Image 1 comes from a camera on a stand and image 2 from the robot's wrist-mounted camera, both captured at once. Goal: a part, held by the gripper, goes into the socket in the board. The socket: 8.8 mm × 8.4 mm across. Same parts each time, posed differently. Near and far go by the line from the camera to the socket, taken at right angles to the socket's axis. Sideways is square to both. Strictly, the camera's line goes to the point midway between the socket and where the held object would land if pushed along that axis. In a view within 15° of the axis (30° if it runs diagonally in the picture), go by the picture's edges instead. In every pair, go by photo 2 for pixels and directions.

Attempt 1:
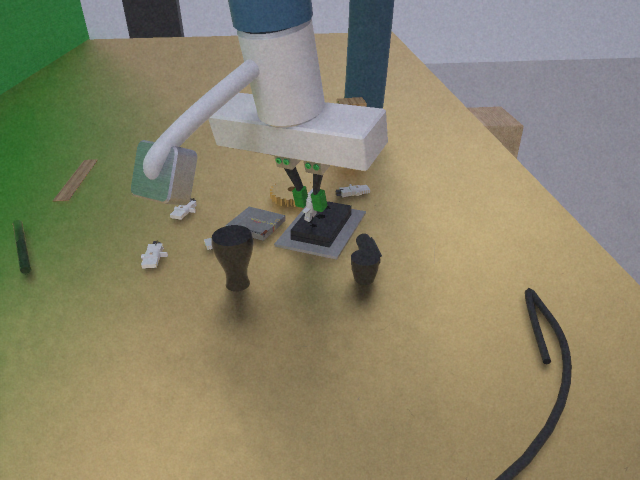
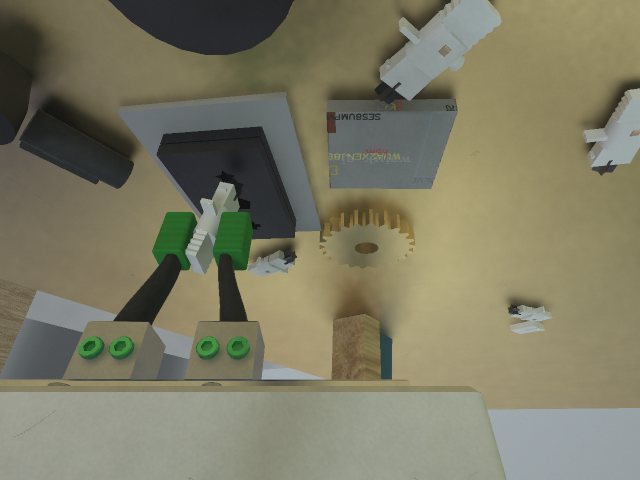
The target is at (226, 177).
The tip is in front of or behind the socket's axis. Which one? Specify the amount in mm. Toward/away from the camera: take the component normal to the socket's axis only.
2 mm in front
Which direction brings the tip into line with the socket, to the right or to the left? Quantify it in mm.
4 mm left
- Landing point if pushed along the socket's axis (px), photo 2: (236, 177)
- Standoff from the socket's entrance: 4 mm

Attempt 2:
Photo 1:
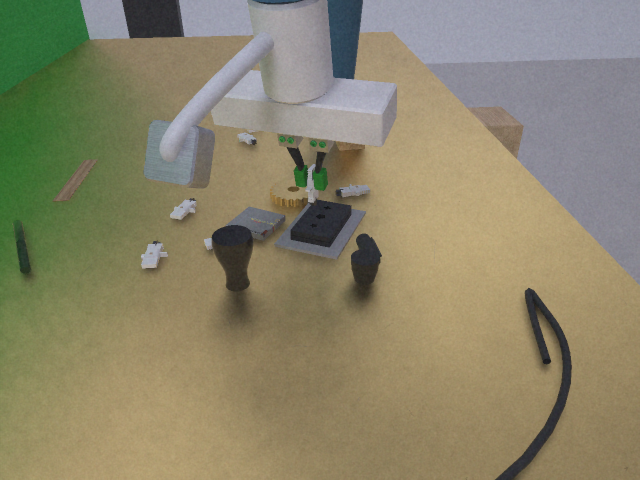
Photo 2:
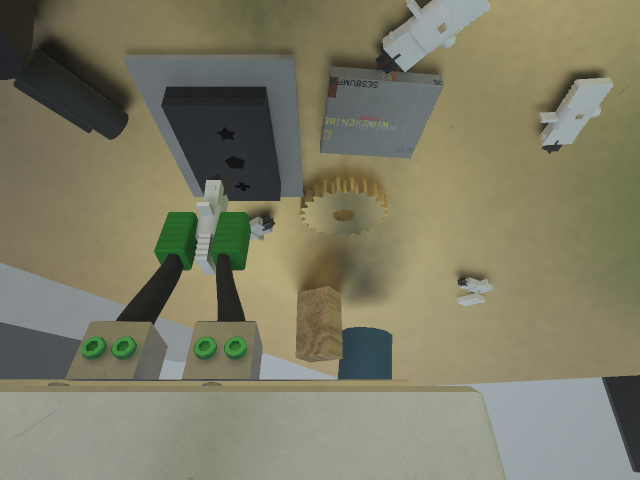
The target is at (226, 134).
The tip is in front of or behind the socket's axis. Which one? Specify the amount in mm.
0 mm
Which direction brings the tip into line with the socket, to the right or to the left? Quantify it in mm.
0 mm
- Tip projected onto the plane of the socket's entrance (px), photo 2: (226, 134)
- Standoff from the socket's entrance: 24 mm

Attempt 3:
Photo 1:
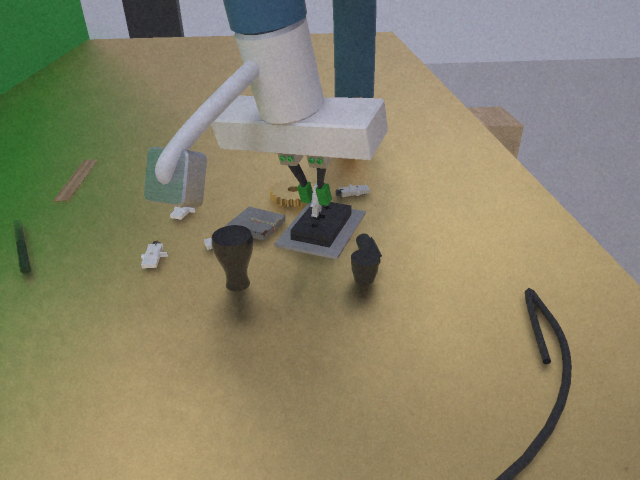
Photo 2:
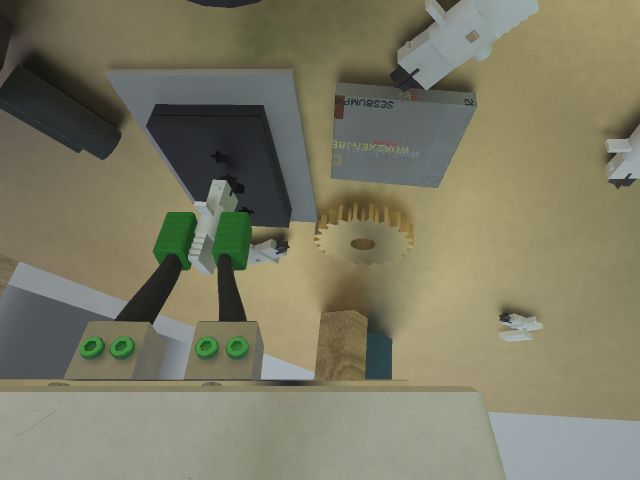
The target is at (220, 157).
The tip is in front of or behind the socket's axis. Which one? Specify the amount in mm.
8 mm behind
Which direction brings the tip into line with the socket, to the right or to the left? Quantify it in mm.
6 mm left
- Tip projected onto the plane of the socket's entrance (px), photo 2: (231, 173)
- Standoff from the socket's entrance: 2 mm

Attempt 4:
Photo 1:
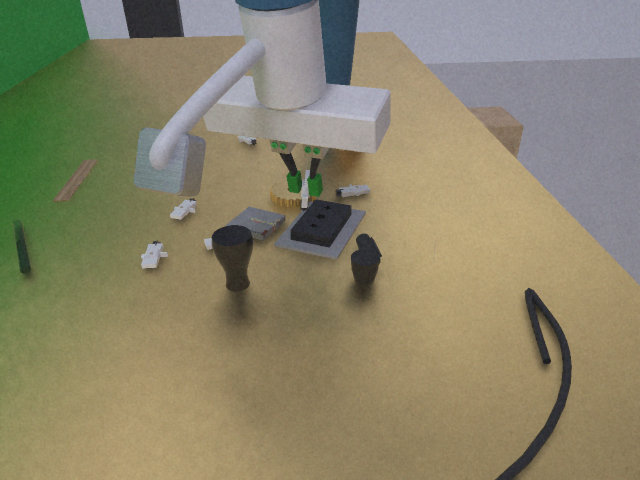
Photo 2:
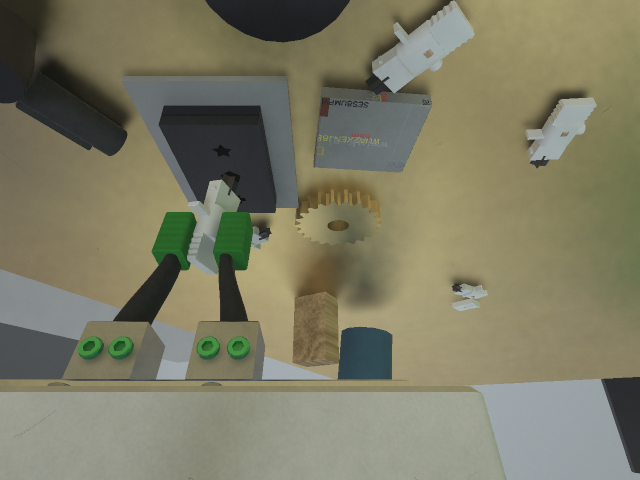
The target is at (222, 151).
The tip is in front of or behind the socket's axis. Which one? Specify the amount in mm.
9 mm in front
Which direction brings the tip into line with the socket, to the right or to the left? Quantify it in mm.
5 mm left
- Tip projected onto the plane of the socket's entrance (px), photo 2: (234, 140)
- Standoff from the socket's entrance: 21 mm

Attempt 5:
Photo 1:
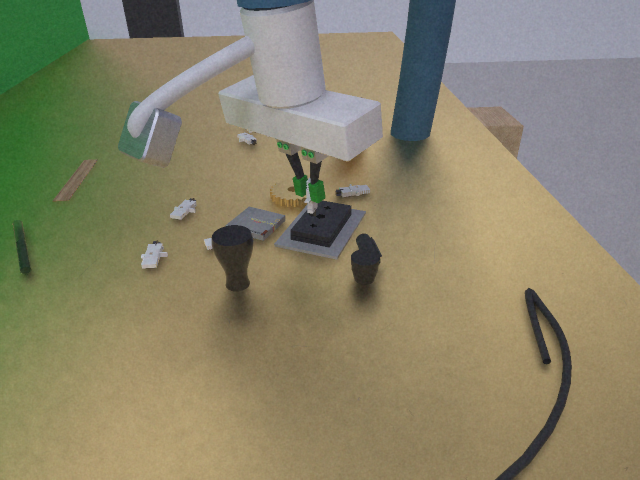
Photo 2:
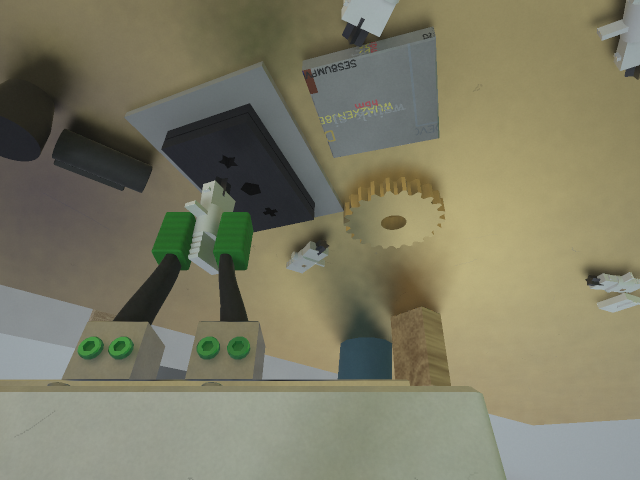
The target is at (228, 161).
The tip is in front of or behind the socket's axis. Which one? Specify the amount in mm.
1 mm in front
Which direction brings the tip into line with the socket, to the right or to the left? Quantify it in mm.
1 mm right
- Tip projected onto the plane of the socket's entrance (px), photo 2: (227, 159)
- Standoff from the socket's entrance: 13 mm

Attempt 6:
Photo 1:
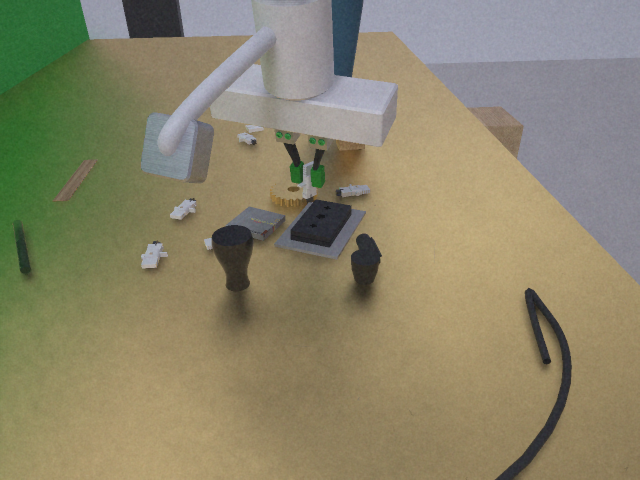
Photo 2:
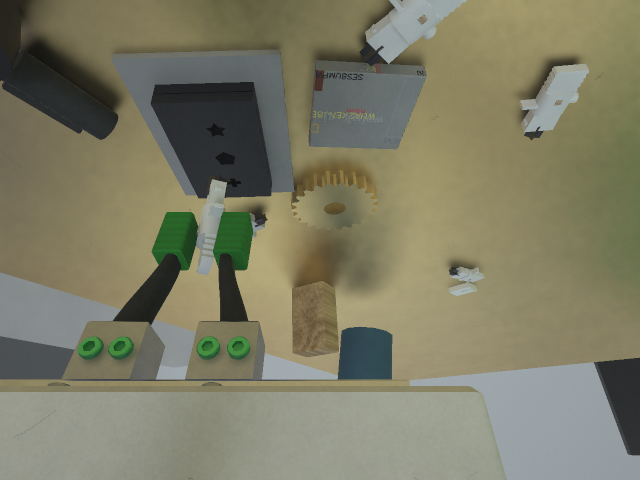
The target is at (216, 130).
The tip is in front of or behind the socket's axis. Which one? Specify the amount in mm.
2 mm in front
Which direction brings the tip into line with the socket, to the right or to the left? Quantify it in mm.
3 mm left
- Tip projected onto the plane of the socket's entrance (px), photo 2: (223, 128)
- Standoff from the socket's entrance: 28 mm
